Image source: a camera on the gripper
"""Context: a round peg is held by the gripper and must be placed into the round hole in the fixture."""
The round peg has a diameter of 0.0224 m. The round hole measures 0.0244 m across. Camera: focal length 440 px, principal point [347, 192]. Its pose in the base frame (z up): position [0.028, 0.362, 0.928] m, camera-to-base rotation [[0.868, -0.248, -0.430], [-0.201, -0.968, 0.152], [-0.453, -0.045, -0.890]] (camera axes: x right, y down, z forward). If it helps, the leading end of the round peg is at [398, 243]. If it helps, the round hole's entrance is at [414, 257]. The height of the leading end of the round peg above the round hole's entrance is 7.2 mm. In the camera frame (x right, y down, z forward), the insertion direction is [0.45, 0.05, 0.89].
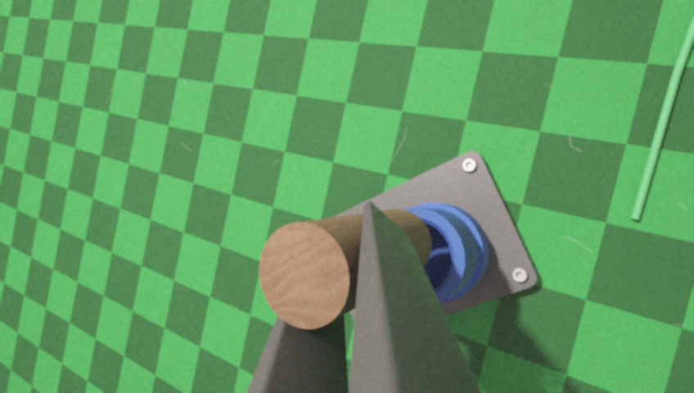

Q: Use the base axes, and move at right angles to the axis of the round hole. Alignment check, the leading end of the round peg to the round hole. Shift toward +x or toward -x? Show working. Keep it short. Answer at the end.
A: Move toward the bottom of the picture ≈ 5.8 mm, along [0.01, -1.00, 0.00]
Move away from the viewer ≈ -1.7 mm, along [-1.00, -0.01, 0.00]
x: 5.8 × 0.01 + -1.7 × -1.0 = 1.8 mm
So: +x
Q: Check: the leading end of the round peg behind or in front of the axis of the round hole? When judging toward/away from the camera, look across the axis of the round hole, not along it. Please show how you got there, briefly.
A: Leading end at [398, 243], round hole at [414, 257]
Gap along the axis ≈ 7.2 mm
Pushed straight in, it lands at [405, 241]
Its miss has a component of 4.9 px away from the viewer
Scale that way ≈ 2.79 px/mm
Offset = 4.9 / 2.79 = 1.8 mm
So: Behind
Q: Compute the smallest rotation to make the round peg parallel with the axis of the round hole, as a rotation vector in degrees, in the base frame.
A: [-3, 1, 0]
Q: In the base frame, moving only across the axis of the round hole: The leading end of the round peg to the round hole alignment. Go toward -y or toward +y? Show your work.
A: Move toward the bottom of the picture ≈ 5.8 mm, along [0.01, -1.00, 0.00]
Move away from the viewer ≈ -1.7 mm, along [-1.00, -0.01, 0.00]
y: 5.8 × -1.0 + -1.7 × -0.01 = -5.8 mm
So: -y
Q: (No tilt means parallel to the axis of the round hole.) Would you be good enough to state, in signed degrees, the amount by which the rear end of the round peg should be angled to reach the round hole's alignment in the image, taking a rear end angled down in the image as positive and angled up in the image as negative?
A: -3°
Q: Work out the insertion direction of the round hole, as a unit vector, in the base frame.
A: [0.00, 0.00, -1.00]
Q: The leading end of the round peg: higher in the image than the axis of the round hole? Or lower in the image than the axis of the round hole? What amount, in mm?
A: Higher, 5.8 mm
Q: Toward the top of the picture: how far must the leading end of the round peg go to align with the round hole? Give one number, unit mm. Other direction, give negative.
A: -5.8
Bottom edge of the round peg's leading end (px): [406, 276]
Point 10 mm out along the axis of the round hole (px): [404, 260]
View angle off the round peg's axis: 22 degrees
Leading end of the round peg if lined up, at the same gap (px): [407, 259]
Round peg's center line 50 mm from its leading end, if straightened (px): [320, 255]
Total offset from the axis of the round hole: 6.0 mm
